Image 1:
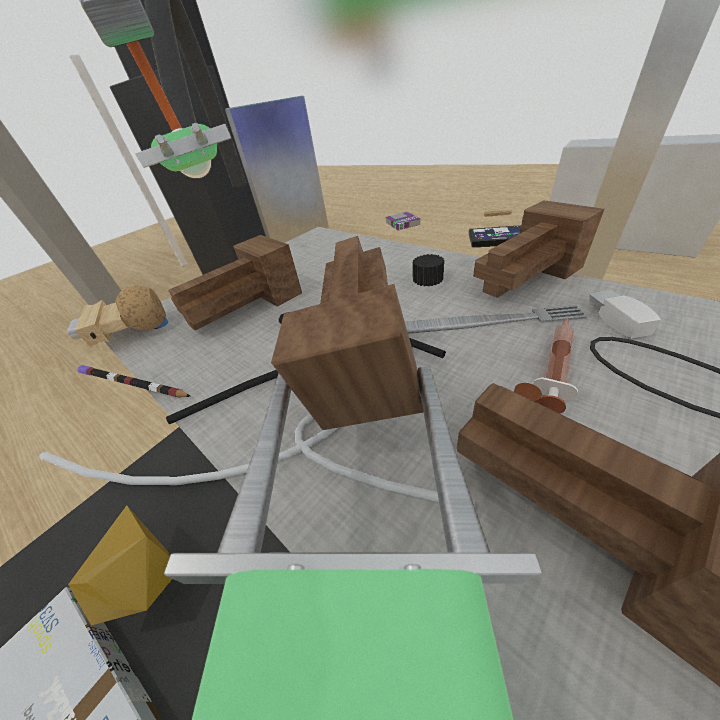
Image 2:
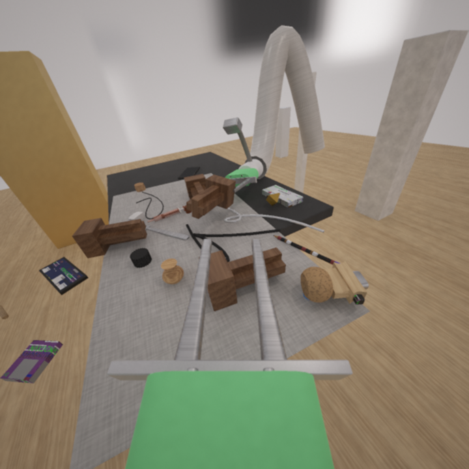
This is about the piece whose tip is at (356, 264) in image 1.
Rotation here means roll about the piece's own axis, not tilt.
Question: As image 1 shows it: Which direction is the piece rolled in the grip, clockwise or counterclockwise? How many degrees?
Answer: Counterclockwise, 18°

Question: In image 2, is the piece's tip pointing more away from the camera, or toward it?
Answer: Toward
